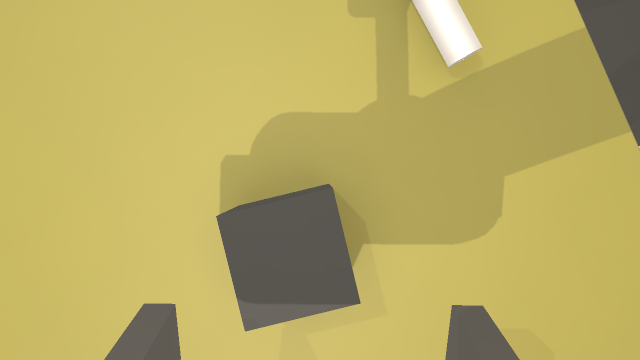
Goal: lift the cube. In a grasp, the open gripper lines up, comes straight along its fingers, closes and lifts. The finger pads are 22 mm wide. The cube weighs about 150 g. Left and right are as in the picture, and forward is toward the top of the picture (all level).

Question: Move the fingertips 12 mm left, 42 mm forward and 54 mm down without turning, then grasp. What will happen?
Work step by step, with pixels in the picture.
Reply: Open fingertips: [192, 197] and [386, 198]
Their height above the table: 49 mm
Way in: clear.
The fingers overlap it by 10 mm from their tips.
Width at the pads: 57 mm
Once gripped, the pads press on it about 5° from head-on.
Weight: about 150 g
Center of mass: [292, 248]
The pads can hold that.
Answer: It's held firmly, and lifts cleanly.

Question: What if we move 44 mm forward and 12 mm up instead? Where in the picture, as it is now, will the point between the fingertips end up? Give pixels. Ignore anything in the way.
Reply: [313, 207]

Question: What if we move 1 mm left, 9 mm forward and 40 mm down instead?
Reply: [311, 272]

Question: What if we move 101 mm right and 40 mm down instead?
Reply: [536, 292]
